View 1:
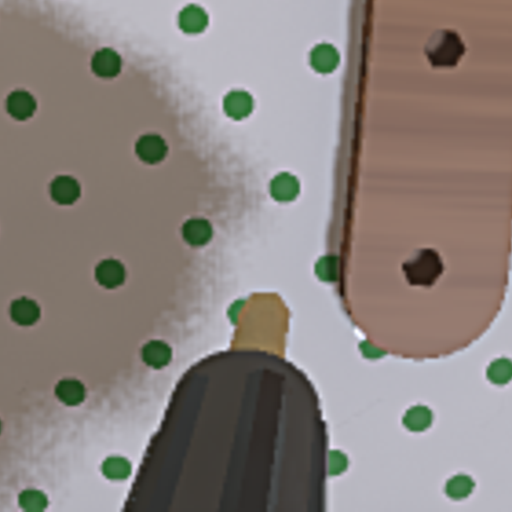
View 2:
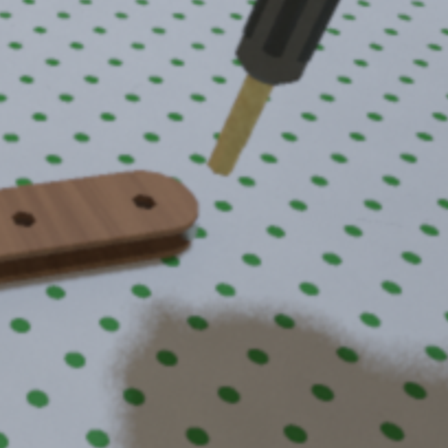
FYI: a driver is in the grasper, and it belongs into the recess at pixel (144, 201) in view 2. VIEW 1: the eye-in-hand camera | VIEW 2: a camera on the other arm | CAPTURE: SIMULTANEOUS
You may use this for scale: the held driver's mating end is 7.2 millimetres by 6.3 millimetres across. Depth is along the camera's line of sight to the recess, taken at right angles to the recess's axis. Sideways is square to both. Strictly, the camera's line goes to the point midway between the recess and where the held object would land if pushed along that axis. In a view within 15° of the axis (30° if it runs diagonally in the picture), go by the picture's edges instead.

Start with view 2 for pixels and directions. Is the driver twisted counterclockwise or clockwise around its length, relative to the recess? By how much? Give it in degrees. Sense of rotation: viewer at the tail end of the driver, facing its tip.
Counterclockwise, 6 degrees
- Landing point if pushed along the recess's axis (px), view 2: (196, 265)
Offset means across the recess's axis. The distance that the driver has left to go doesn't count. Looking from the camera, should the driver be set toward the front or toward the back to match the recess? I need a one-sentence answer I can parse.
It should be set toward the back.
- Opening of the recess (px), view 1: (423, 267)
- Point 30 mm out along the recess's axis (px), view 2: (160, 121)
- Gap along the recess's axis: 34 mm
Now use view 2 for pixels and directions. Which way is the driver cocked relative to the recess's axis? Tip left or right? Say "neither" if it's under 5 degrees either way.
Left
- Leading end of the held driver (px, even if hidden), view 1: (265, 310)
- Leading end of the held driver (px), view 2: (219, 169)
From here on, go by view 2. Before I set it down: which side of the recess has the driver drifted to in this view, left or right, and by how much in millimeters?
Right, 18 millimeters
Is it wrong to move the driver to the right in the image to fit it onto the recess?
Yes
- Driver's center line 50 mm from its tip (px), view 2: (290, 16)
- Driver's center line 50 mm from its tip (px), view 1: (233, 470)
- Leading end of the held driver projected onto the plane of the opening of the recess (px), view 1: (255, 265)
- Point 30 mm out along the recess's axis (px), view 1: (460, 304)
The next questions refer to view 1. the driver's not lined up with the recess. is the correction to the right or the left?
to the right
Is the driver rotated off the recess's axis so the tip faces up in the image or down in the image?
Up
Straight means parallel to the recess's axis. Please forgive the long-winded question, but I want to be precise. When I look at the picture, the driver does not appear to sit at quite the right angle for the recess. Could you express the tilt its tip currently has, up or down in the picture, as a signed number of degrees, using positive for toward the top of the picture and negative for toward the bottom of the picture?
+7°
